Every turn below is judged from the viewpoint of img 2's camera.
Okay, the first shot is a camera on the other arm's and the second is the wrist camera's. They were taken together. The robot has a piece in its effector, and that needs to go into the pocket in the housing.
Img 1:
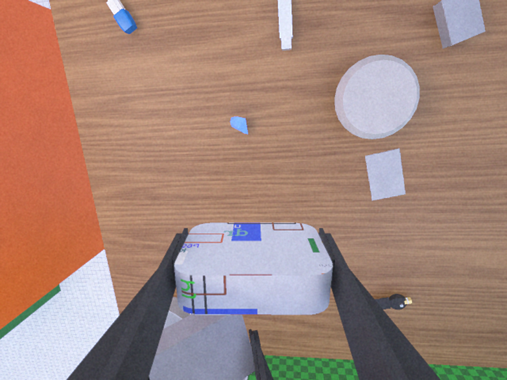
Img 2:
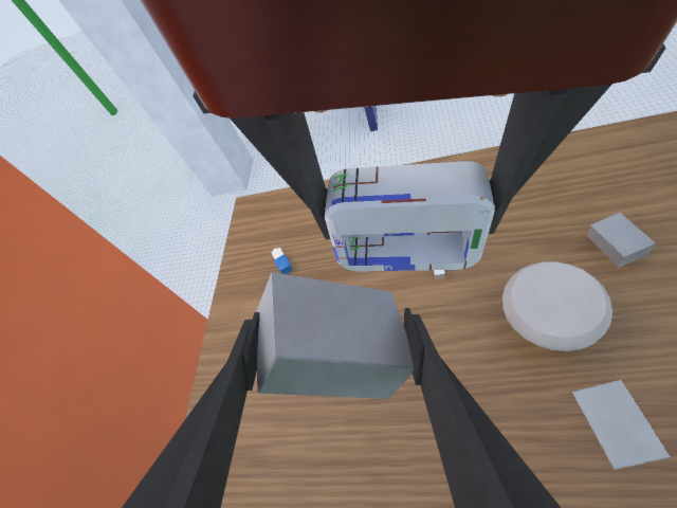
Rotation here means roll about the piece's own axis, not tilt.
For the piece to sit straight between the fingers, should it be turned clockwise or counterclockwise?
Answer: counterclockwise

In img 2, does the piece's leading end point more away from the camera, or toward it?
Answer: away
